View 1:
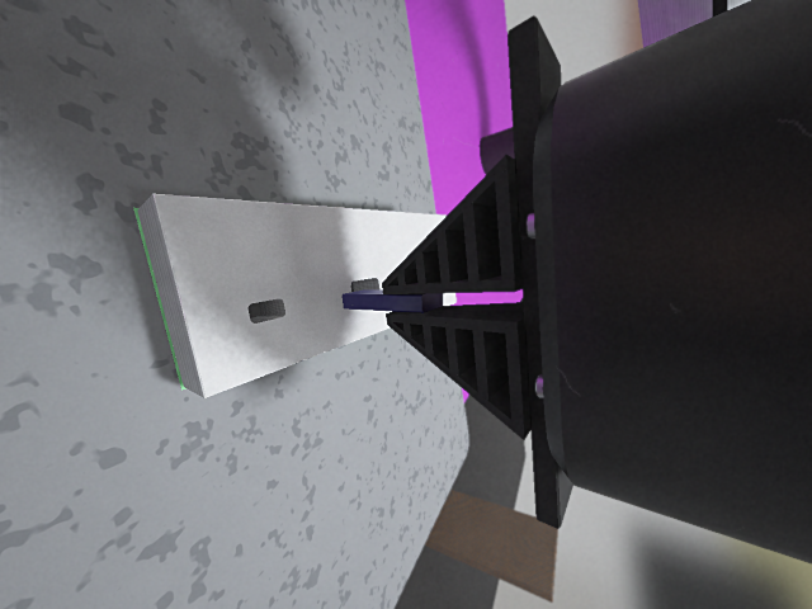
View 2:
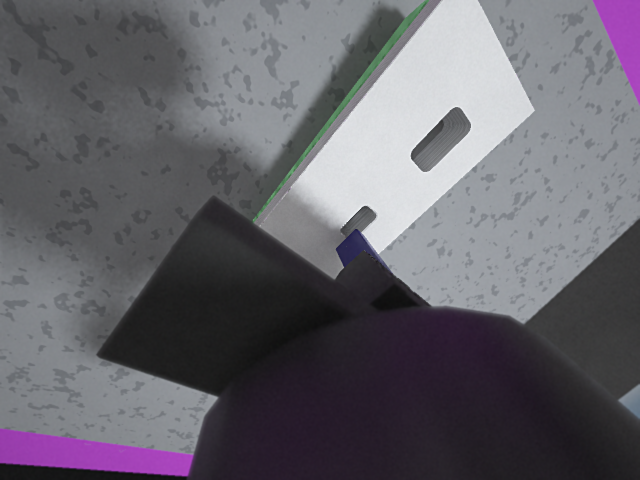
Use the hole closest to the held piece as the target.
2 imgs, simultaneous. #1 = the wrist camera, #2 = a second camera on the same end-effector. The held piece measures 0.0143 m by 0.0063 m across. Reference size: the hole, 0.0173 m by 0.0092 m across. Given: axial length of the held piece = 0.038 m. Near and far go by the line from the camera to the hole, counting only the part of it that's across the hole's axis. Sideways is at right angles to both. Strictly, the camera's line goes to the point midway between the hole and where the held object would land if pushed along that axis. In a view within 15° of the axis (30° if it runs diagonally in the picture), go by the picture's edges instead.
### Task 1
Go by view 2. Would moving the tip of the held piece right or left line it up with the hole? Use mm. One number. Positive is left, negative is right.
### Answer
-7.9
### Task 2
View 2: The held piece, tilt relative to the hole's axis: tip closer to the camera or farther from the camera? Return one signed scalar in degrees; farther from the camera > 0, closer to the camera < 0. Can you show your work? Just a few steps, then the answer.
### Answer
Tip at (349, 242)
10 mm back along its center line: (356, 253)
If it were straight, that would be at (354, 253)
The difference has a component of 0.7 px farther from the camera
At about 1.87 px/mm, that's 0.7 / 1.87 = 0.4 mm
Its tail end leans asin(0.4 / 10) = 2° that way, so its tip points closer to the camera
So: -2
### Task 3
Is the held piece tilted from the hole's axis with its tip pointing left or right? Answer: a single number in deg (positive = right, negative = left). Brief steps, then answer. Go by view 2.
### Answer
Tip at (349, 242)
10 mm back along its center line: (356, 253)
If it were straight, that would be at (354, 253)
The difference has a component of 1.2 px right
At about 2.28 px/mm, that's 1.2 / 2.28 = 0.5 mm
Its tail end leans asin(0.5 / 10) = 3° that way, so its tip points left
So: -3
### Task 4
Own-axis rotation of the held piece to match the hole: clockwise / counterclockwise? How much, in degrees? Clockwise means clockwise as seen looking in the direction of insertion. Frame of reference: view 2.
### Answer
Counterclockwise, 1°
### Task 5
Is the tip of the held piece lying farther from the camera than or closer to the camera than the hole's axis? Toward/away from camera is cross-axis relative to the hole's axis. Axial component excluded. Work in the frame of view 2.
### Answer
Farther
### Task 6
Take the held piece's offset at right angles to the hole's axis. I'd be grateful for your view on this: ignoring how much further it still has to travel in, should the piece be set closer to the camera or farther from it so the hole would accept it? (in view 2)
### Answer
closer
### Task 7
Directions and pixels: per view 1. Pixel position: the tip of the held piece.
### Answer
(355, 299)
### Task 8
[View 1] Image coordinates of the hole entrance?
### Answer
(367, 289)
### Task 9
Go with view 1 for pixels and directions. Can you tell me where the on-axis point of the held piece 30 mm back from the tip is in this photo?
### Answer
(414, 300)
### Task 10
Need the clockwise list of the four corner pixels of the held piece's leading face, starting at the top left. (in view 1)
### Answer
(341, 294), (366, 289), (367, 303), (343, 309)
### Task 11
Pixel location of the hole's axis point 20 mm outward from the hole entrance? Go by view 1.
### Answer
(402, 287)
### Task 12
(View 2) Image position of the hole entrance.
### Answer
(358, 223)
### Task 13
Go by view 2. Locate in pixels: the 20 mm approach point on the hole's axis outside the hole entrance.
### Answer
(372, 244)
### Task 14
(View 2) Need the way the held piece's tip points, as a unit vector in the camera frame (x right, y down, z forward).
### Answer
[-0.16, -0.49, 0.86]
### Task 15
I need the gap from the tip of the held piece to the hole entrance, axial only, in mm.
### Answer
1.5 mm
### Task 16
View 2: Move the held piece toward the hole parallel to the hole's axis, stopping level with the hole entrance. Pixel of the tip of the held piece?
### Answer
(348, 240)
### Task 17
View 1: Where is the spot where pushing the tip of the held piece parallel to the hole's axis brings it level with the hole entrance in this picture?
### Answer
(352, 299)
